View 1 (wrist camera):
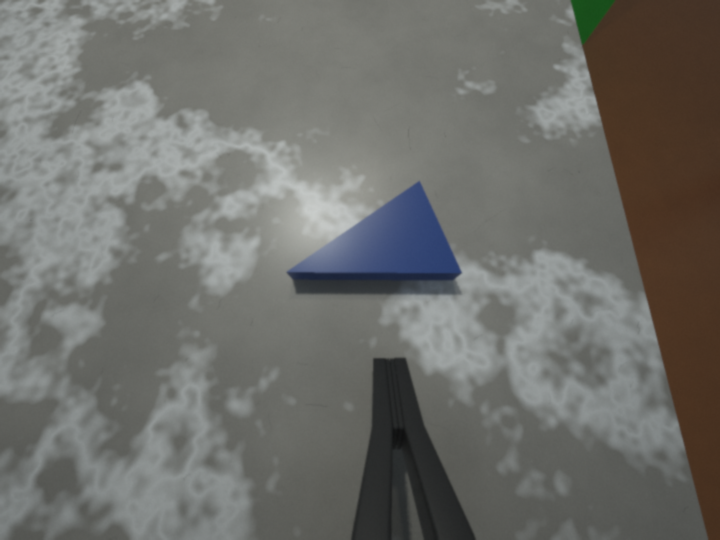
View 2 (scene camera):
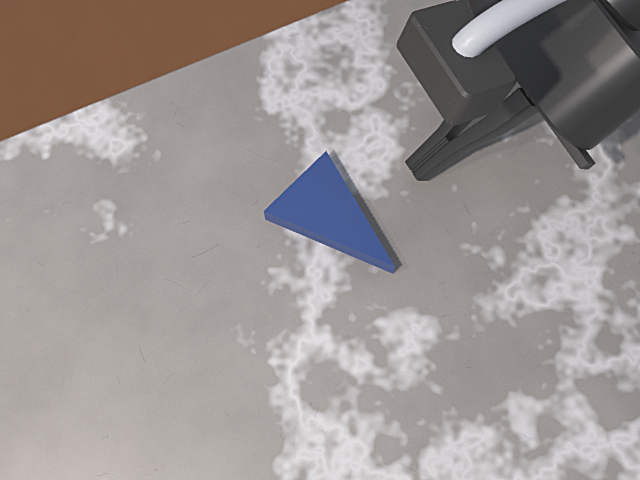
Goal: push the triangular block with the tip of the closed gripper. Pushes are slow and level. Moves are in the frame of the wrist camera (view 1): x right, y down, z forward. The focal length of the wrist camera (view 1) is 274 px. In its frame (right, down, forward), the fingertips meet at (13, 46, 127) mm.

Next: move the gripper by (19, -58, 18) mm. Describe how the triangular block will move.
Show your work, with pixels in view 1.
The push goes from (388, 368) to (420, 247).
In view 1, it goes mostly up.
The center of mass is at (388, 244).
The push's line passes right of the center of mass.
Pushing up, right of the center of mass, turns it counterclockwise.
Answer: It slides, and turns counterclockwise by about 25° (seen from above).

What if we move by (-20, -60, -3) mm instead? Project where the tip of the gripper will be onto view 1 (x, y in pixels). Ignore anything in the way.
(346, 237)

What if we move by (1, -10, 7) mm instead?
(390, 342)
